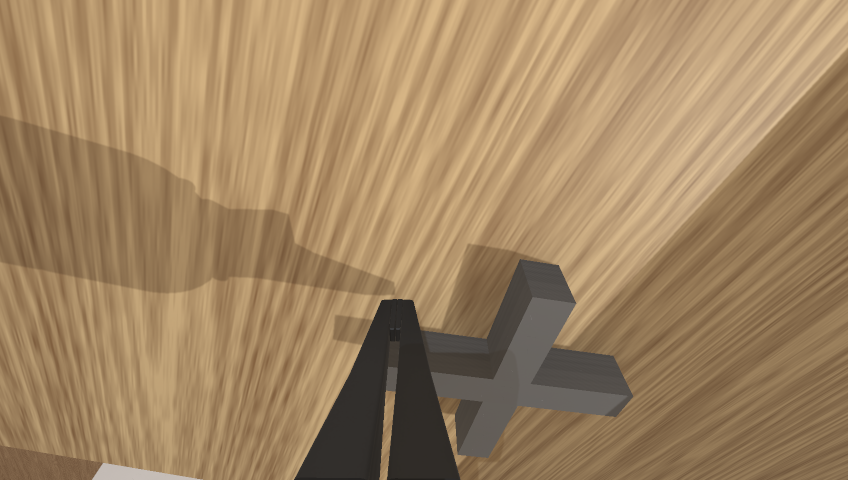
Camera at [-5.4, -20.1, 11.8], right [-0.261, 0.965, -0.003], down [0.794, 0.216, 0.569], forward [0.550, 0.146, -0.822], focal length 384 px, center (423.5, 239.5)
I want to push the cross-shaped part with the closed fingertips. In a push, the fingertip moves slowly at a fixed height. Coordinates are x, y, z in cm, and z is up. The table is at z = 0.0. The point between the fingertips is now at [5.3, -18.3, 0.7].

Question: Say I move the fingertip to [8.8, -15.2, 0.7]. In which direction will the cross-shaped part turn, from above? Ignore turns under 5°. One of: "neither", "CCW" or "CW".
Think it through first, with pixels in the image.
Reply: The push goes from [397, 304] to [447, 371].
In the image, it goes mostly down.
The center of mass is at [501, 371]. Projected to the push's height, it's at [500, 364].
The push's line passes left of the center of mass.
Pushing down, left of the center of mass, turns it counterclockwise.
Answer: CCW
